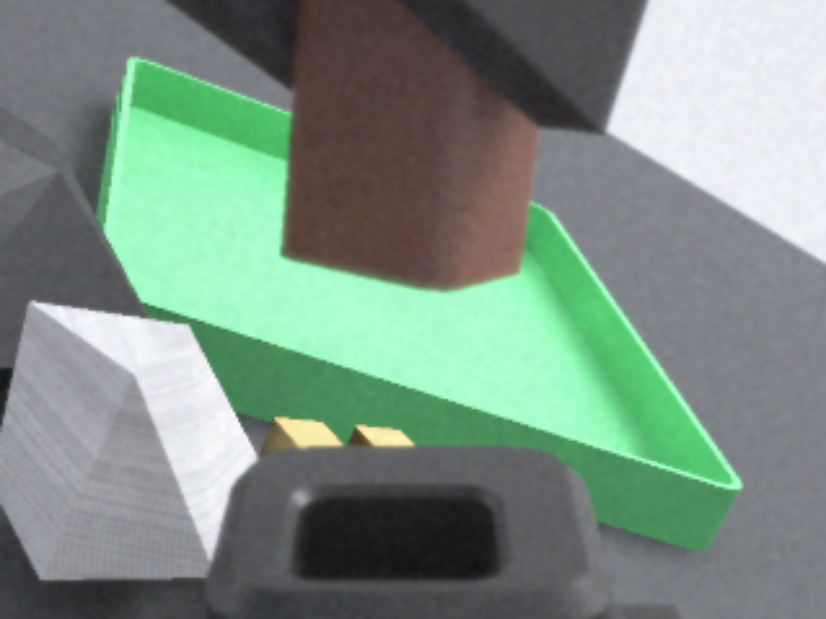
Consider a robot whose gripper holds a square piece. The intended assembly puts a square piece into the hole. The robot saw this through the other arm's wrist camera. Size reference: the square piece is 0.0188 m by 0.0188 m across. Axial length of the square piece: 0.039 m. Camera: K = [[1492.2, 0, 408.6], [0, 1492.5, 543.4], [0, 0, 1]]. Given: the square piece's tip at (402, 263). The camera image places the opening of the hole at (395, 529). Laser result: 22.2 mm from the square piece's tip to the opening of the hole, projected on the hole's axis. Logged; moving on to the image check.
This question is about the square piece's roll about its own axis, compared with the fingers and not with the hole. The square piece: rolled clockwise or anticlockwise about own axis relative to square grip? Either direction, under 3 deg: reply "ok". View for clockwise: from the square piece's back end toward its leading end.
Anticlockwise

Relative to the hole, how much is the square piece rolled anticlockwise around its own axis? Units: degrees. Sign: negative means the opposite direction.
-30

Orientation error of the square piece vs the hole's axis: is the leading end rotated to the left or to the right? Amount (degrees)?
Left, 6 deg

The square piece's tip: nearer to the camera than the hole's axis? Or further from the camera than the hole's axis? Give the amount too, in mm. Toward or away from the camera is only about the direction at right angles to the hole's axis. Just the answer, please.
Further, 13.0 mm

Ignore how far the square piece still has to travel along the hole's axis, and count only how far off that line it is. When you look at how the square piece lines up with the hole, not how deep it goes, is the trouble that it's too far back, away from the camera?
Yes

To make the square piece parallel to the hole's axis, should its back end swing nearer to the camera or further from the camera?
Nearer

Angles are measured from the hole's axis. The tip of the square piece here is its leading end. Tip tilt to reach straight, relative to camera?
5° away from the camera.
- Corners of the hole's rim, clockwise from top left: (300, 488), (492, 488), (502, 576), (285, 576)
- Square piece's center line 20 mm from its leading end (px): (426, 46)
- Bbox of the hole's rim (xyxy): [285, 488, 502, 576]
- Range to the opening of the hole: 14.2 cm
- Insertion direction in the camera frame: [0.00, 0.90, 0.44]
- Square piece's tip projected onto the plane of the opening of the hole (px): (402, 474)
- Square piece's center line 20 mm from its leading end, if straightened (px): (401, 46)
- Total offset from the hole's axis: 13.0 mm
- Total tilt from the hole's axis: 8 deg
